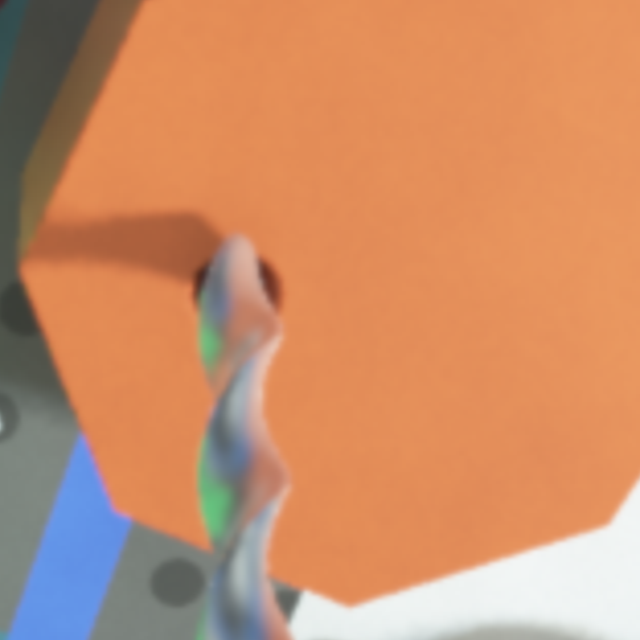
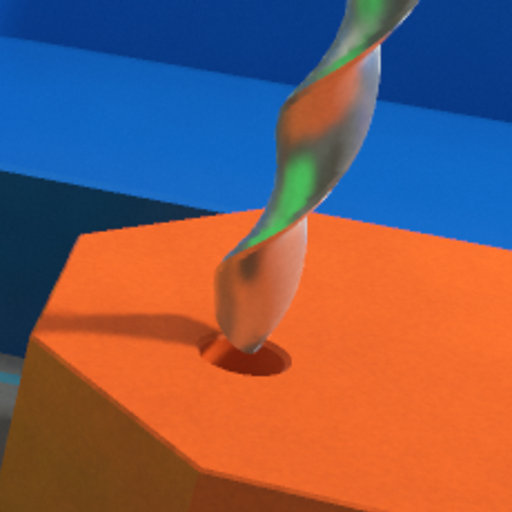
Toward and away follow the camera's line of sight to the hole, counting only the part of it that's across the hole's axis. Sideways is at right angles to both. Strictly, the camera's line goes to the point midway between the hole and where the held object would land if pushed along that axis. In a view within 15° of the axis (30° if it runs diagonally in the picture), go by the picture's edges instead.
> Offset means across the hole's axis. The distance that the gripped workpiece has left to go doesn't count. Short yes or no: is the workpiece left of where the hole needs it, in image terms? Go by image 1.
No

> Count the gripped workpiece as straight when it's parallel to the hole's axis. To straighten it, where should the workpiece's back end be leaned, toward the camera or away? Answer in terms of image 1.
It should be leaned toward the camera.

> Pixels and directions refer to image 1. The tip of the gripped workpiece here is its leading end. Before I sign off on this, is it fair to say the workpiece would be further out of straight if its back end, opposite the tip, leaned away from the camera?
Yes

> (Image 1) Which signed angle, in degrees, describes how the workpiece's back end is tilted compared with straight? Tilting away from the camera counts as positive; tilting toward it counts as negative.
+17°

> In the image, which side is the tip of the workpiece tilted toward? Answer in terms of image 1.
Right

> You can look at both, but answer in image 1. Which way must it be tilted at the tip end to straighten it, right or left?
left

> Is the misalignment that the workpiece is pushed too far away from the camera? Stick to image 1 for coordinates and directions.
No
